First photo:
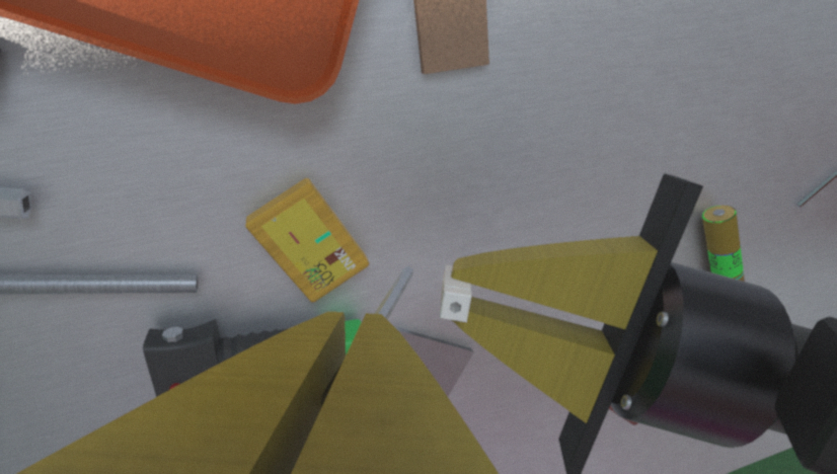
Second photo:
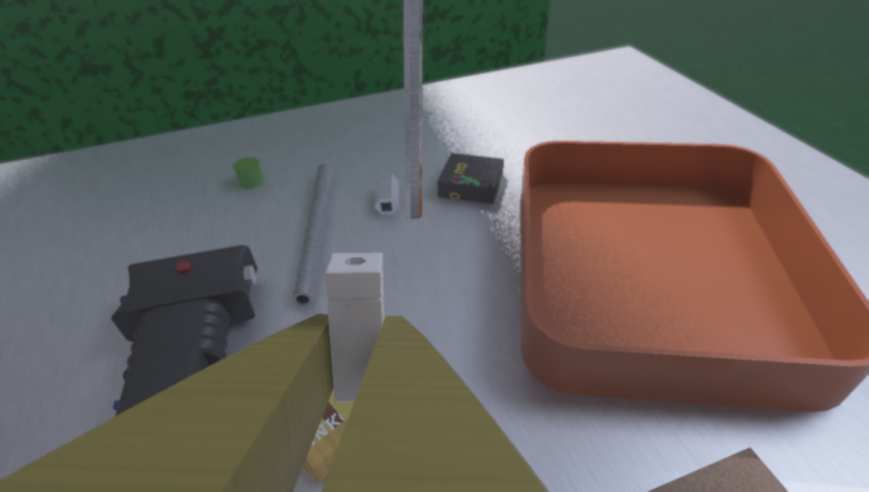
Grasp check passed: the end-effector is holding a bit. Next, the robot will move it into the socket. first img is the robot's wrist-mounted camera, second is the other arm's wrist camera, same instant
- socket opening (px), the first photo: (455,307)
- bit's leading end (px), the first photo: (408,271)
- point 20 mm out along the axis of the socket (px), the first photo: (455,332)
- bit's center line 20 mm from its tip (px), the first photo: (395,291)
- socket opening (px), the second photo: (355,261)
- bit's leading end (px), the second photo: (413,218)
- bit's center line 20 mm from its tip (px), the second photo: (413,130)
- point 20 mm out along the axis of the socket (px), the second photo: (350,161)
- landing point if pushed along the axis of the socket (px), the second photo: (413,231)
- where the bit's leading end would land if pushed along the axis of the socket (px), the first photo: (409,268)
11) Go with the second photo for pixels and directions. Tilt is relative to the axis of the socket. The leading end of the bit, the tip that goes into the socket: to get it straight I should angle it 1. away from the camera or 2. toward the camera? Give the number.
1
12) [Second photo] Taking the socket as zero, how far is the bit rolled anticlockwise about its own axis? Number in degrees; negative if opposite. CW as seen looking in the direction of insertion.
7
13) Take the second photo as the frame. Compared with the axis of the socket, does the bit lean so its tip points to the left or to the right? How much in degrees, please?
0°
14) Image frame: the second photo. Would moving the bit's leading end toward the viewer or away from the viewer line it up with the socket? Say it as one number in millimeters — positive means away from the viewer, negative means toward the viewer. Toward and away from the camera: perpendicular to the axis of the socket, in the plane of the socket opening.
-17.9
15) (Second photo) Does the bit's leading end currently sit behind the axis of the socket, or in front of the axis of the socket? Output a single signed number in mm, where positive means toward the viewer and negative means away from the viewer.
-17.9
